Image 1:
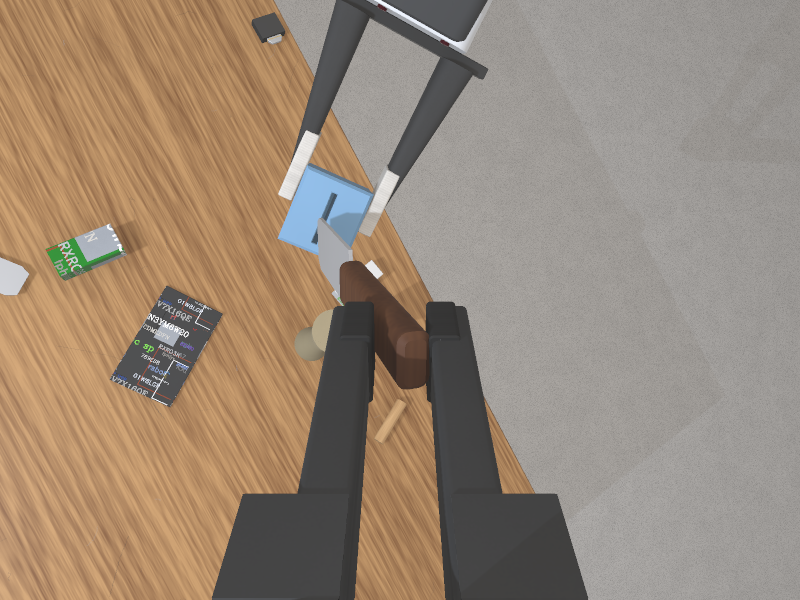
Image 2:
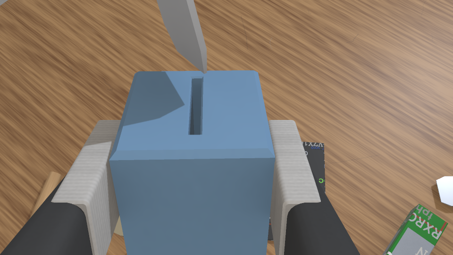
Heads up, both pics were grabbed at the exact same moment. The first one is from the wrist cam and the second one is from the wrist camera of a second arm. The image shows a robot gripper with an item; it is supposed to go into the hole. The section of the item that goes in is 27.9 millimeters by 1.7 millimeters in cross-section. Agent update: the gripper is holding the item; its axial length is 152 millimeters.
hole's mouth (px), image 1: (324, 218)
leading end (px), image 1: (318, 240)
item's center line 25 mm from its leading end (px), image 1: (328, 252)
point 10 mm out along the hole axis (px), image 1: (324, 221)
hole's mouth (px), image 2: (195, 102)
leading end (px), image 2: (191, 61)
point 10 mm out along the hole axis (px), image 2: (194, 69)
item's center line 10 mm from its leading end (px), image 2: (181, 28)
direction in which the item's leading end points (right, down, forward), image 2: [0.22, 0.80, 0.56]
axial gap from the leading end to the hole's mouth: 7.0 mm
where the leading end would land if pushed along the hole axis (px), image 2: (192, 82)
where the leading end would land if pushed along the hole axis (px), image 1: (318, 238)
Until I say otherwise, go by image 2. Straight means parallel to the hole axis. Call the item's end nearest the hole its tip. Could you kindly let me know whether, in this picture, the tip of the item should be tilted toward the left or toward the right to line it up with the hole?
The tip should be tilted toward the left.
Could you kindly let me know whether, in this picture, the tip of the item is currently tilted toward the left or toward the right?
The tip is tilted toward the right.
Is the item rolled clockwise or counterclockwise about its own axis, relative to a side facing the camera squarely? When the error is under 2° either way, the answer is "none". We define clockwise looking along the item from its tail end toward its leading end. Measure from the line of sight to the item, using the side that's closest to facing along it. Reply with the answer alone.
counterclockwise
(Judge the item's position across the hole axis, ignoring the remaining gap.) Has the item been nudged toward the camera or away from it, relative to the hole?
Away from it
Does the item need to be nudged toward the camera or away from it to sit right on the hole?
Toward it
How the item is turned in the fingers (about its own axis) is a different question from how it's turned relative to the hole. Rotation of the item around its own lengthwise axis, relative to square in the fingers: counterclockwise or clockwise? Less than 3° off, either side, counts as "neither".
neither
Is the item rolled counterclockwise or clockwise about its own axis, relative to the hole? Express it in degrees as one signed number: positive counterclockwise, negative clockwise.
24.7
